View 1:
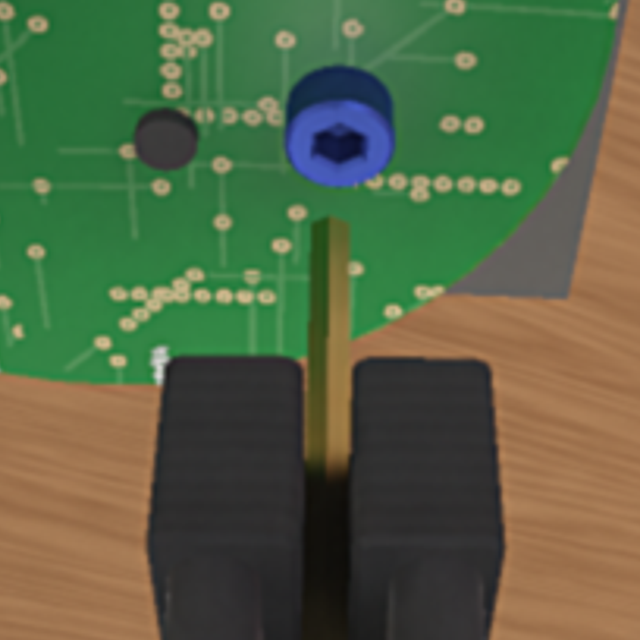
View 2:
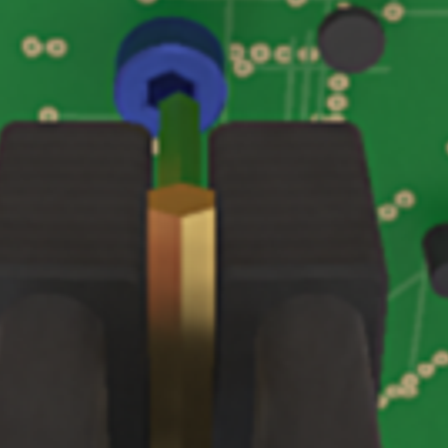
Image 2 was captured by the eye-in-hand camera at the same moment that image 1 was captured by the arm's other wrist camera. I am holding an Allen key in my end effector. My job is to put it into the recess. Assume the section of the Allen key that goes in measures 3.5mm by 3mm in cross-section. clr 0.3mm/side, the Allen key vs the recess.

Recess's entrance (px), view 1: (339, 147)
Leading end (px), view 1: (330, 228)
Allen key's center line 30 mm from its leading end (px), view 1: (325, 574)
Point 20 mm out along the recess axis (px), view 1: (339, 328)
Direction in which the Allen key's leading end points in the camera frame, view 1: [0.02, -0.87, 0.49]
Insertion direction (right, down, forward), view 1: [0.02, -0.80, 0.60]
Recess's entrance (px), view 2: (170, 96)
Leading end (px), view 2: (179, 112)
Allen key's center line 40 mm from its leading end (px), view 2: (181, 434)
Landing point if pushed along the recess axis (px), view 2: (179, 67)
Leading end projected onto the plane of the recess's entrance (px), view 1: (330, 173)
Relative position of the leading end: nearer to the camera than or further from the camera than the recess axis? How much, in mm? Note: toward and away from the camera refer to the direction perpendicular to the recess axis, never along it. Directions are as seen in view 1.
Further, 2.7 mm
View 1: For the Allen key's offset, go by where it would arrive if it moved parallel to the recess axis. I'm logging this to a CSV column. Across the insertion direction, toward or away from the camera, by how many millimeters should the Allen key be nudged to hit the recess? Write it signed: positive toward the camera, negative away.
2.7
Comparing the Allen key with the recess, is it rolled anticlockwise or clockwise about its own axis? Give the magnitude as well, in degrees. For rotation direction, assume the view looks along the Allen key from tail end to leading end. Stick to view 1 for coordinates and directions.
Anticlockwise, 2 deg
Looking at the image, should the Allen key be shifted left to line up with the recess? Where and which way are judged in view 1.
No
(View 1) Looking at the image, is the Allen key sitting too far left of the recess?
Yes
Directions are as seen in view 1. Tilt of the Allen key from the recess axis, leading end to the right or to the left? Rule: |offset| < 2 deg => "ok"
ok
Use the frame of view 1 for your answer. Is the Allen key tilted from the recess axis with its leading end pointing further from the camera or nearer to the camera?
Nearer
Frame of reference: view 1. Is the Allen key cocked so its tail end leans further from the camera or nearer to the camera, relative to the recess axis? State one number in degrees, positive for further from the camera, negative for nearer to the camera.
7
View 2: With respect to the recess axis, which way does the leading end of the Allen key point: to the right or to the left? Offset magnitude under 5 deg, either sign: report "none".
none
